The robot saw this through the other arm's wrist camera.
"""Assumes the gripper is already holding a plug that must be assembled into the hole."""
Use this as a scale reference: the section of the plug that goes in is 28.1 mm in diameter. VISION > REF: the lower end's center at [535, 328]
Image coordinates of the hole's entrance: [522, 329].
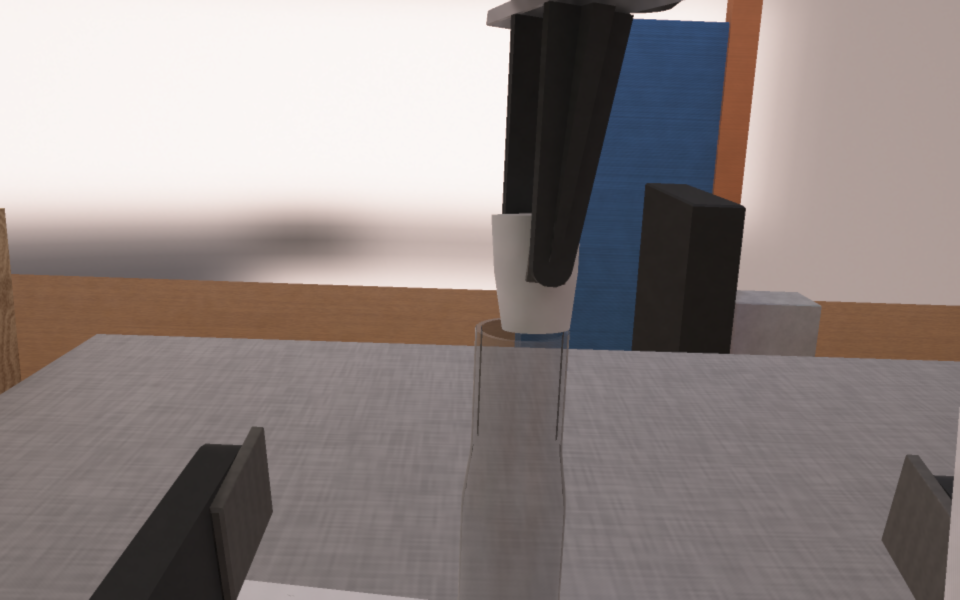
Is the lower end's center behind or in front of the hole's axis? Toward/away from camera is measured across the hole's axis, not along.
in front
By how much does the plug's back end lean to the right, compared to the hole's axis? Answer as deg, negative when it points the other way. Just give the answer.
-3
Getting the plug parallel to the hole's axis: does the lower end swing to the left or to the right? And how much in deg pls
left, 3°
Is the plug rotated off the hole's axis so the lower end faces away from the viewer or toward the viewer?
toward
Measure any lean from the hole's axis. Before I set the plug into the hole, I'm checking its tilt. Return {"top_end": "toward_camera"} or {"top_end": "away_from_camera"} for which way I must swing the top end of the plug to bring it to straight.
{"top_end": "toward_camera"}
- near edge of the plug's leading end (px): [535, 333]
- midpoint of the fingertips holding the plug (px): [531, 273]
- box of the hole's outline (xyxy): [481, 318, 563, 340]
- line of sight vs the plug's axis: 81°
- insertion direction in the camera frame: [-0.04, 0.97, 0.23]
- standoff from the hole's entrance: 1.5 mm
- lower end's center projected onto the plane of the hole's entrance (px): [535, 332]
